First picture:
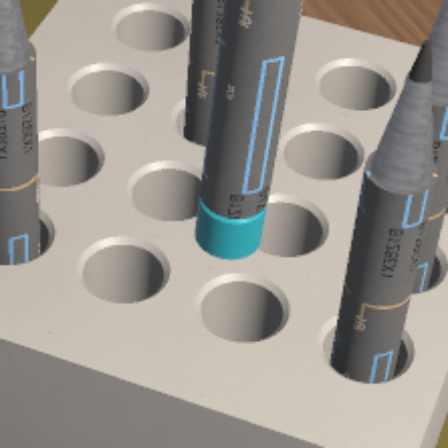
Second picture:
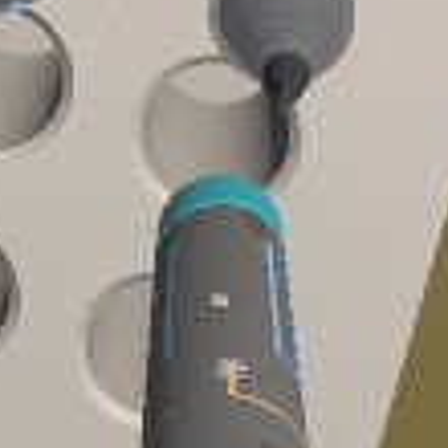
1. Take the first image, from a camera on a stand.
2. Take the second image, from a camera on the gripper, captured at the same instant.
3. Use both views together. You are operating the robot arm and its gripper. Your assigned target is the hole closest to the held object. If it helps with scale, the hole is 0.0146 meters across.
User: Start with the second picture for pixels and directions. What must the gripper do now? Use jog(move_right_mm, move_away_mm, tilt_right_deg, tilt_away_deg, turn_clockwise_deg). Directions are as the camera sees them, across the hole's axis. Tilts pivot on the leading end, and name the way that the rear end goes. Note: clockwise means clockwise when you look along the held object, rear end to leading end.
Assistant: jog(-0.8, -3.8, -1, 2, 0)
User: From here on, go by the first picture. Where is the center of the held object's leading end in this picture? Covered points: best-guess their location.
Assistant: (227, 239)
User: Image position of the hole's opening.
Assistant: (242, 307)
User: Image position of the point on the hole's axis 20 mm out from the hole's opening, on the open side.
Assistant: (251, 226)
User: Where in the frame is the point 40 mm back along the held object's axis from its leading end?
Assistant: (255, 55)
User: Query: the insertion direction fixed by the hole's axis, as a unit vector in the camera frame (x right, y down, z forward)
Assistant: [-0.04, 0.70, 0.71]
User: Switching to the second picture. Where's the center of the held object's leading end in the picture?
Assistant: (219, 232)
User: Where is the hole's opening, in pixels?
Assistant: (215, 139)
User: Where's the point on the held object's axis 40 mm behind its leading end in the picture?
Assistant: (223, 390)
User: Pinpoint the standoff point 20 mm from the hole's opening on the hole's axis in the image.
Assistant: (212, 202)
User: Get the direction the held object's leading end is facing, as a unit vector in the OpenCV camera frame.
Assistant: [-0.01, -0.18, 0.98]
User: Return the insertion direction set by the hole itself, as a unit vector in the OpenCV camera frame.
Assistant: [0.01, -0.22, 0.98]
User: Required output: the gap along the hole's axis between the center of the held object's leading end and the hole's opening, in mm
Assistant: 16.9 mm
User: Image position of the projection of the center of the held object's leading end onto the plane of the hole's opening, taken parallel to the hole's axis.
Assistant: (221, 176)
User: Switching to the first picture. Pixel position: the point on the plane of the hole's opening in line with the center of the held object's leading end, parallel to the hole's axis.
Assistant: (220, 307)
